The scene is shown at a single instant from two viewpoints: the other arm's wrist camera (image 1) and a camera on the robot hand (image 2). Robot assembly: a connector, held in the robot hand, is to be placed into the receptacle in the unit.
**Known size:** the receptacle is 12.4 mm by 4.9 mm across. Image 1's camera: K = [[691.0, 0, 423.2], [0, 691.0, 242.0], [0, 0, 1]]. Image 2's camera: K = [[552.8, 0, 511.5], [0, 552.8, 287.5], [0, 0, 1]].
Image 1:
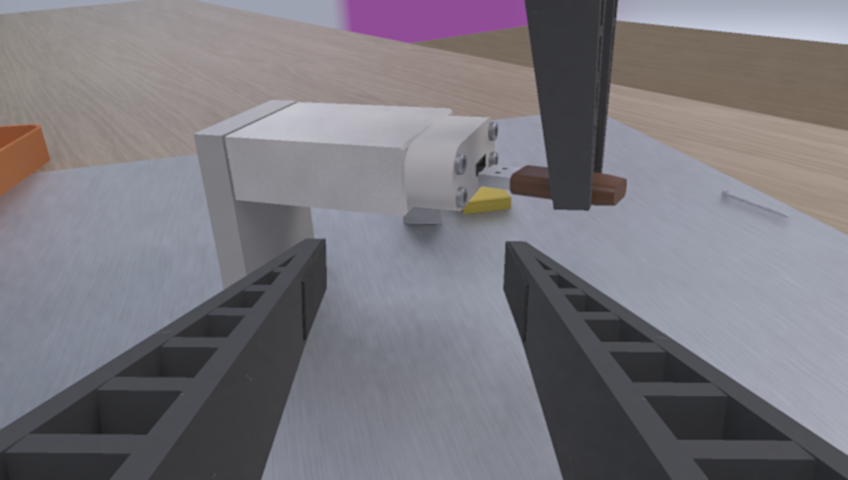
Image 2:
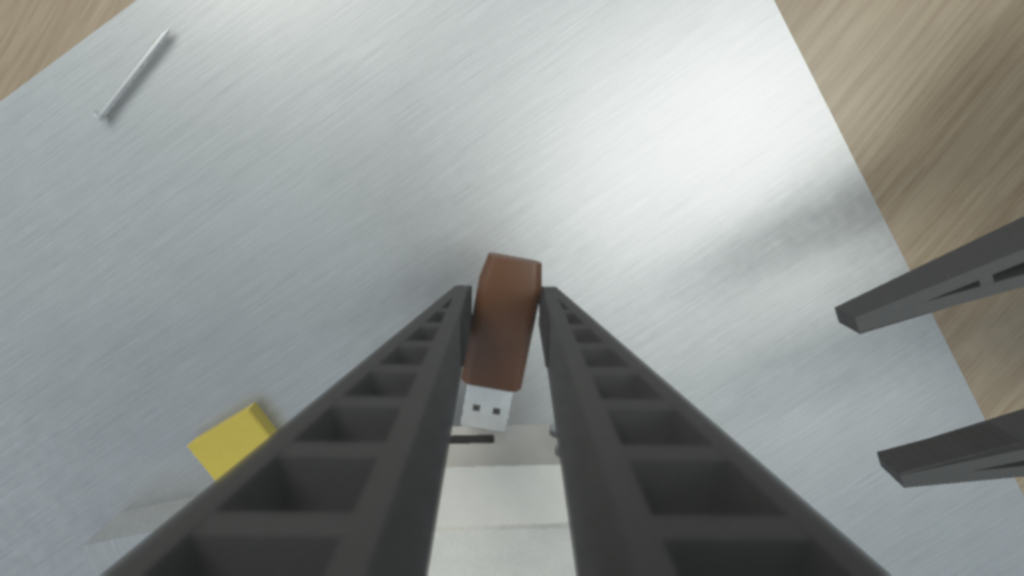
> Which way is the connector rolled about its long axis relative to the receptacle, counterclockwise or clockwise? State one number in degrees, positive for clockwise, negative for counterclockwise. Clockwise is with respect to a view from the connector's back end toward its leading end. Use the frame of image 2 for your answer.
3
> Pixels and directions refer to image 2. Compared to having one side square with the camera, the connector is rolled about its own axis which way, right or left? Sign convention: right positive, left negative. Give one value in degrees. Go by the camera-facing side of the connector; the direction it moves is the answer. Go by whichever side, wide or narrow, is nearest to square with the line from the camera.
2
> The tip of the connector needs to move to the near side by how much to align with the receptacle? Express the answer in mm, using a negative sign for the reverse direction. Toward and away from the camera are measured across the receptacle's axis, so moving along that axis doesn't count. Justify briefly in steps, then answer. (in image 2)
Image 2: leading end at [482, 425], receptacle at [470, 439]
Image 1: leading end at [485, 175], receptacle at [480, 165]
Let g be the gap along the axis, d the offset away from image 2's camera, and s the offset to the right in image 2
s ≈ 3.3 mm
In image 2 it looks 3.4 mm out along the axis: 0.89 g + 0.45 d - 0.01 s = 3.4
In image 1 it looks 3.2 mm across the axis (down is positive): 0.94 d + 0.33 s = 3.2
Solving: g = 2.7 mm, d = 2.2 mm
Answer: 2.2
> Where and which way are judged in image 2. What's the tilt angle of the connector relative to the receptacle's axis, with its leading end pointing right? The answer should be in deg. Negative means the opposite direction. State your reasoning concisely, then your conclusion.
Leading end at [482, 425]
30 mm back along its center line: [503, 318]
If it were straight, that would be at [483, 315]
The difference has a component of 20.6 px right
At about 3.94 px/mm, that's 20.6 / 3.94 = 5.2 mm
Its back end leans asin(5.2 / 30) = 10° that way, so its leading end points left
Answer: -10
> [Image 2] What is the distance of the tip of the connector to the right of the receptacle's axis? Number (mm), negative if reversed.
3.3
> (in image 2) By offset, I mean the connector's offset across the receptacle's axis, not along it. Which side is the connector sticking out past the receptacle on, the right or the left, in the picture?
right
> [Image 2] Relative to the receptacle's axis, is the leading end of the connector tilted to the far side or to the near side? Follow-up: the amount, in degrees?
Far side, 1 degree
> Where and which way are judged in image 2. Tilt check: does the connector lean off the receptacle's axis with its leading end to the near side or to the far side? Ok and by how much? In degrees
Far side, 1 degree
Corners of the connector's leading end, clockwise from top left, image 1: [477, 173], [493, 164], [493, 177], [477, 186]
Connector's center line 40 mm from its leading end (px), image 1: [602, 189]
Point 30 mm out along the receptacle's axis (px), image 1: [569, 171]
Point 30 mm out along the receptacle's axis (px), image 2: [470, 328]
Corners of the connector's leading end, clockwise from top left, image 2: [461, 418], [505, 425], [505, 433], [459, 425]
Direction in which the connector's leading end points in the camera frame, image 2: [-0.19, 0.96, 0.20]
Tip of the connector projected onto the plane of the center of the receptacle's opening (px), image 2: [482, 435]
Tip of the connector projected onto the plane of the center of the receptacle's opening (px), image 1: [478, 174]
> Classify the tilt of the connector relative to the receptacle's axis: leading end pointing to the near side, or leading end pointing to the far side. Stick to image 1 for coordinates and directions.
Far side
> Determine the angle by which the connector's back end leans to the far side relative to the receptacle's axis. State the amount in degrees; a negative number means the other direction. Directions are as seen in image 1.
-10
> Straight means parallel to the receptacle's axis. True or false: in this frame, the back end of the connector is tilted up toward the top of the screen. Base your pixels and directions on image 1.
False
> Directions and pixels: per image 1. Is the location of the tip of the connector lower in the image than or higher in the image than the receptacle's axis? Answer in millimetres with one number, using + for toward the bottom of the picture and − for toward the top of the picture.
3.2
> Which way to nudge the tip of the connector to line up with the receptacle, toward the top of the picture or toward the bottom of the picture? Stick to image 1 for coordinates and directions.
Up
